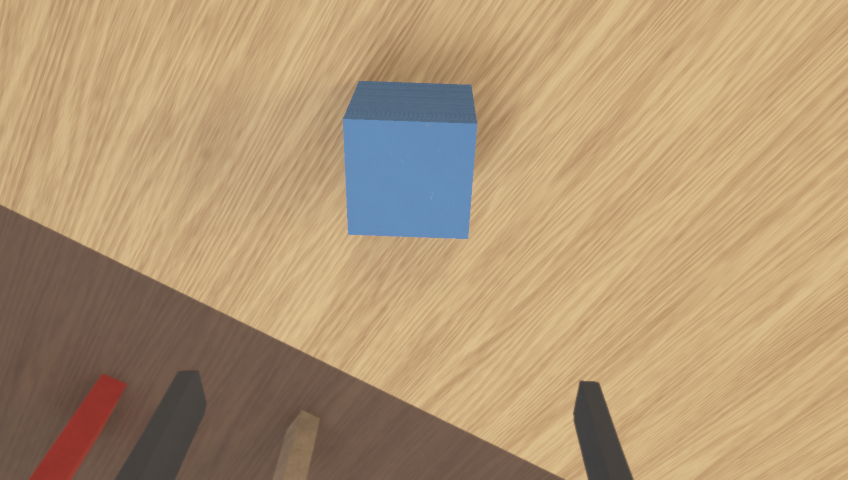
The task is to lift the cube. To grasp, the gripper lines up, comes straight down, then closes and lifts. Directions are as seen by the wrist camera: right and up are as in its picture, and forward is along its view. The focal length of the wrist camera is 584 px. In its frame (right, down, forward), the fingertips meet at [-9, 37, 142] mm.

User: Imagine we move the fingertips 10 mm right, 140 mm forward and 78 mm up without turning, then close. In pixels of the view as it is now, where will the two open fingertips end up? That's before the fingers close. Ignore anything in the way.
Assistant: [333, 153] and [521, 157]

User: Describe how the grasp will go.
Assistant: It's held firmly, and lifts cleanly.

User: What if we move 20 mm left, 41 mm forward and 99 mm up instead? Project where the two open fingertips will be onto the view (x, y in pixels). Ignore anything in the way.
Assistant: [190, 40] and [479, 45]

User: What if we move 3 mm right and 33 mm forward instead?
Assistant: [255, 359] and [559, 367]
